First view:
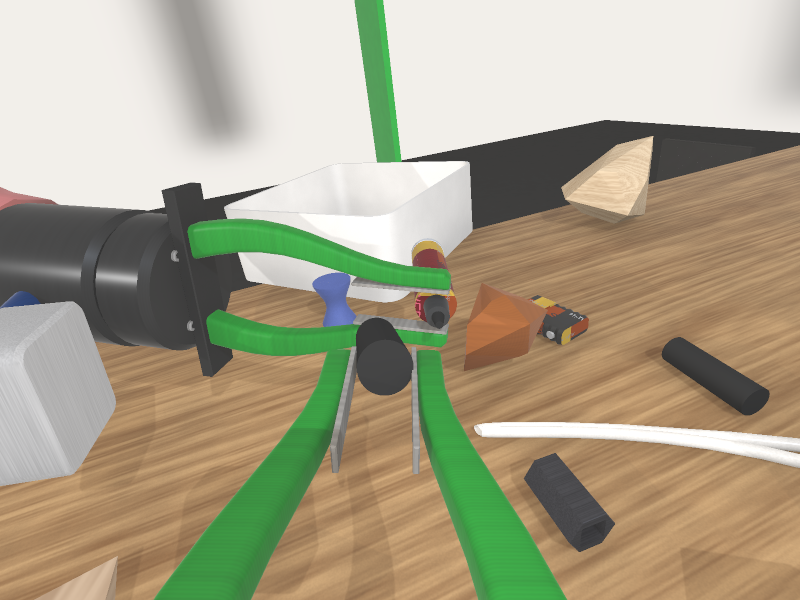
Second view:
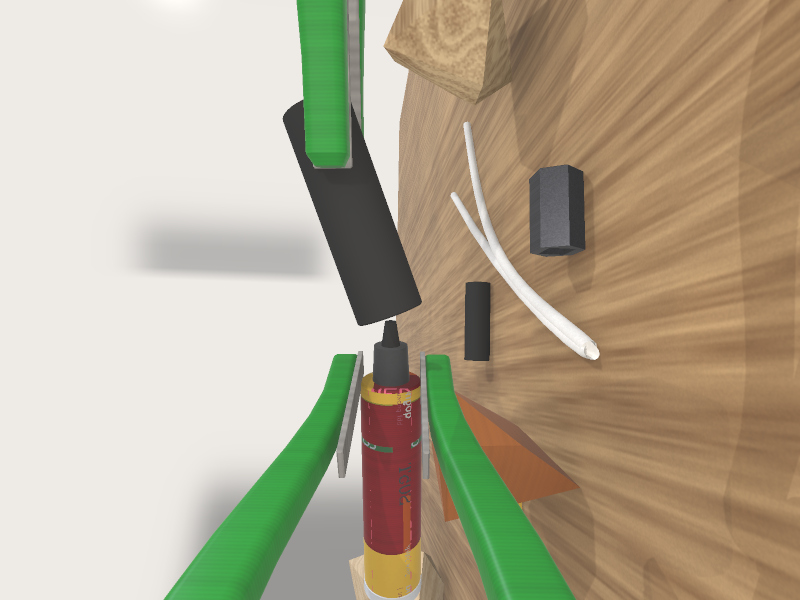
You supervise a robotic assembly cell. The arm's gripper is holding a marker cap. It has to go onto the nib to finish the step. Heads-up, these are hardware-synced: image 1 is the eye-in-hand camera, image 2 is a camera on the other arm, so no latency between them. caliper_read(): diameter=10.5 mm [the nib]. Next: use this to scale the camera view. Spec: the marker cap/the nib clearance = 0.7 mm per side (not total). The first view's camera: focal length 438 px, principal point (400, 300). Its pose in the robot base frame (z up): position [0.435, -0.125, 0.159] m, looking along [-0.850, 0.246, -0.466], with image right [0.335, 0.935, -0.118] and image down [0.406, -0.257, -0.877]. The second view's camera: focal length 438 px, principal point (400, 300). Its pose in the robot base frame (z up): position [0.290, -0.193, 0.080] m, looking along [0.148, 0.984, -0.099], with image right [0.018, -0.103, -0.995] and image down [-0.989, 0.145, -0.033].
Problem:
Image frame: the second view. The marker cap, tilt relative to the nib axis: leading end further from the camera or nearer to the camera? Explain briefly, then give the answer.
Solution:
If it were straight, the marker cap would be seen about 77° from end-on
It's seen about 85° from end-on
Its rear end leans 85 - 77 = 8° further from the camera, so its leading end points nearer to the camera
Final answer: nearer
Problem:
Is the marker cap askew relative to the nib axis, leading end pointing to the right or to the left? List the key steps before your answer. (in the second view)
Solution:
Leading end at (390, 314)
30 mm back along its center line: (343, 183)
If it were straight, that would be at (389, 172)
The difference has a component of 47.2 px to the left
At about 4.75 px/mm, that's 47.2 / 4.75 = 9.9 mm
Its rear end leans asin(9.9 / 30) = 19° that way, so its leading end points to the right
Final answer: right
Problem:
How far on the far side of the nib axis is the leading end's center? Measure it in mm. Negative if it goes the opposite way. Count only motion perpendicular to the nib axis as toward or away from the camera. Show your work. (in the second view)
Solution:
The second view: leading end at (390, 314), nib at (390, 321)
The first view: leading end at (376, 337), nib at (439, 325)
Let g be the gap along the axis, d the offset away from the second view's camera, and s the offset to the right in the second view
s ≈ 0.0 mm
In the second view it looks 1.6 mm out along the axis: 0.97 g + 0.24 d = 1.6
In the first view it looks -23.6 mm across the axis (right is positive): 0.99 d - 0.13 s = -23.6
Solving: g = 7.5 mm, d = -23.8 mm
Final answer: -23.8
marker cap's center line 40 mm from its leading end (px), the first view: (383, 362)
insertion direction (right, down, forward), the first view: [0.00, -0.42, 0.91]
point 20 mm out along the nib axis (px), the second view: (390, 248)
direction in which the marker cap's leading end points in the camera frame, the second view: [0.34, 0.94, 0.07]
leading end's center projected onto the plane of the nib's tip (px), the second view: (390, 347)
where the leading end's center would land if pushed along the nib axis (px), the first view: (377, 327)
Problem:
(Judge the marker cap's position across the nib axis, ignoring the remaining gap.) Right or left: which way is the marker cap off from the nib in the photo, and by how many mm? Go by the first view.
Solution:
Left, 23.8 mm
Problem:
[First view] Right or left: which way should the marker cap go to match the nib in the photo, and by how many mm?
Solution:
Right, 23.8 mm
